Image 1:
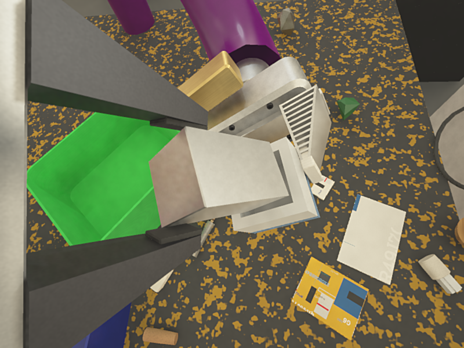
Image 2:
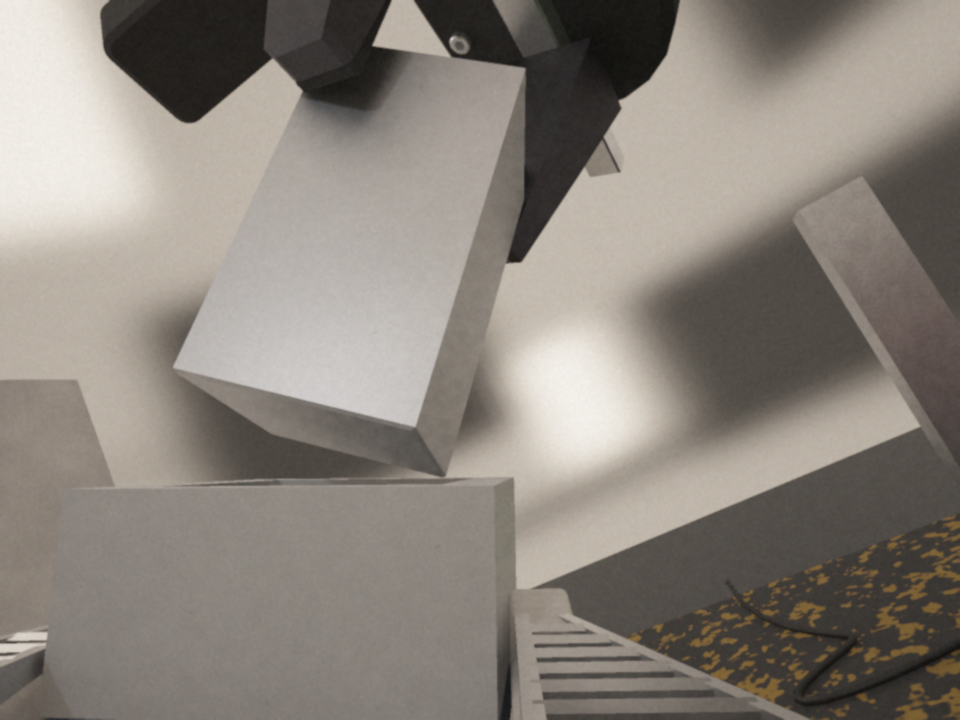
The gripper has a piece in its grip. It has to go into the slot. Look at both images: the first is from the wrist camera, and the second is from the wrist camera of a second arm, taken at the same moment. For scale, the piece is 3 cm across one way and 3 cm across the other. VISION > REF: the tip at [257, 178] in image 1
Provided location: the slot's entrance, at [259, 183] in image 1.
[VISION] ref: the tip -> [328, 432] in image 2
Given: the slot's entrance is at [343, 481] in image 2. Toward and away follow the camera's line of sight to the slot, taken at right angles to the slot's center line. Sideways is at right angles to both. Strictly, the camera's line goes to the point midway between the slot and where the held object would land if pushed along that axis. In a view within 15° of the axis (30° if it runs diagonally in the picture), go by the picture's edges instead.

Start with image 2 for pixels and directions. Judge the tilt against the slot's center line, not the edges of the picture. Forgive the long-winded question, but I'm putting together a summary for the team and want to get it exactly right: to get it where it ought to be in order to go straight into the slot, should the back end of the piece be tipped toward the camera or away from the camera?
Toward

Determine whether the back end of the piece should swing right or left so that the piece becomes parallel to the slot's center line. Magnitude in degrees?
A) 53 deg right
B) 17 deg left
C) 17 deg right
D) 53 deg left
B

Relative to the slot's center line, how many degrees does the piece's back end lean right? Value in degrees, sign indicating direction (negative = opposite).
17

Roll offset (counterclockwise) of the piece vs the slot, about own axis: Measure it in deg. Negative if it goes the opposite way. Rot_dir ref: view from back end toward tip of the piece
1

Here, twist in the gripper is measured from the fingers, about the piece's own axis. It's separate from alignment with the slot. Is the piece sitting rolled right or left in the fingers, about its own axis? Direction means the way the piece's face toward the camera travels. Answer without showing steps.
right
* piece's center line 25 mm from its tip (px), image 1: [226, 179]
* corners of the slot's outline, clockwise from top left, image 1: [232, 168], [278, 149], [293, 202], [240, 217]
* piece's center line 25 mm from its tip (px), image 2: [384, 275]
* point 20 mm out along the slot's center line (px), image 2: [347, 337]
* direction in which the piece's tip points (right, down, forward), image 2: [-0.25, 0.91, -0.34]
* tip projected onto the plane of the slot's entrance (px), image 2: [326, 481]
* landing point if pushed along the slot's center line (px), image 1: [262, 181]

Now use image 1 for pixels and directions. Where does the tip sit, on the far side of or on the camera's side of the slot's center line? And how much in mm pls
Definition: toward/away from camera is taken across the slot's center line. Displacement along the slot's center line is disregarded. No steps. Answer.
1 mm to the camera's side

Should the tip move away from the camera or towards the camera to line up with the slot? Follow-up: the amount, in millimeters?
1 mm away
